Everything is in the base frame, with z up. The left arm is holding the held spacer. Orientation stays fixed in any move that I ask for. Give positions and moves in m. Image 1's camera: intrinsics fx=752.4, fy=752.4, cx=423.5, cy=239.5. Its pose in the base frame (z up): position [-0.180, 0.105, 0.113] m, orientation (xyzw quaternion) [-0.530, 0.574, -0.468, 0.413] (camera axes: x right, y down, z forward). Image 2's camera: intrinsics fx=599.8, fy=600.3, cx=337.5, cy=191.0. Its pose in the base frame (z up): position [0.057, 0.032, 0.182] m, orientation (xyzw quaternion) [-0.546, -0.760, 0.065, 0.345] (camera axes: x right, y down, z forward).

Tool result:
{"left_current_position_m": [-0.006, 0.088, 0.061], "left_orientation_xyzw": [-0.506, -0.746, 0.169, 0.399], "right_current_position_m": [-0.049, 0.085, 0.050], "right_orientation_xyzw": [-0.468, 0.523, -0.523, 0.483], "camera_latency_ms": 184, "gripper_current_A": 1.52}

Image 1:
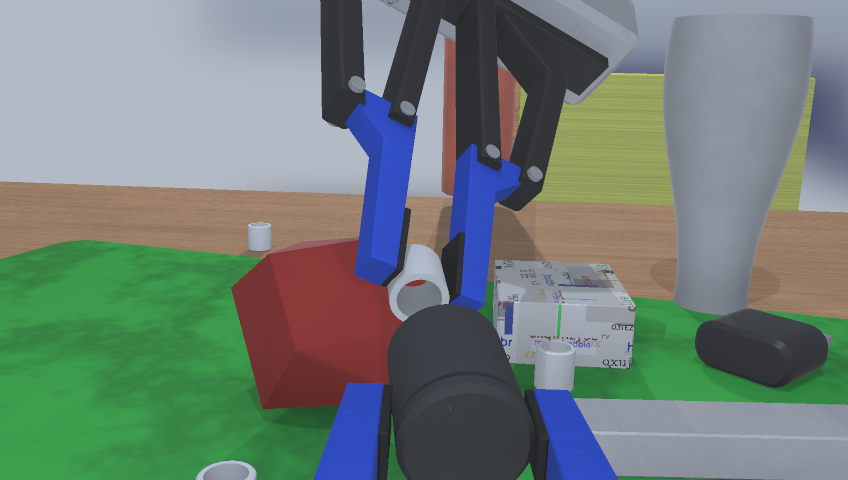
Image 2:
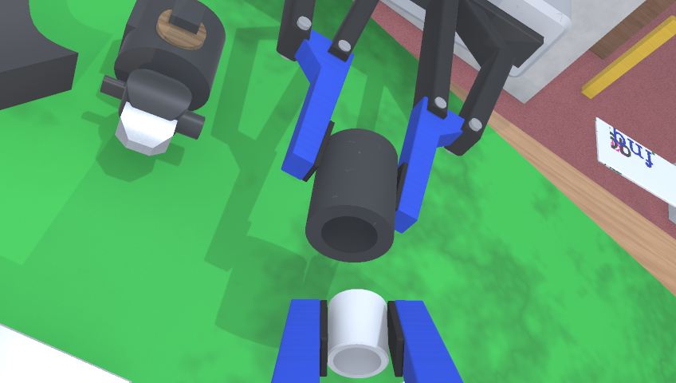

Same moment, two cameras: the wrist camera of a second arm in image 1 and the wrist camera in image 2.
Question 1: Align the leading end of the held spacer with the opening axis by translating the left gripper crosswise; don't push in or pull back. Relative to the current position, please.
[0.000, -0.003, -0.002]
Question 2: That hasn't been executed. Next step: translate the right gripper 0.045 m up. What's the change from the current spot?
[0.000, 0.000, 0.045]
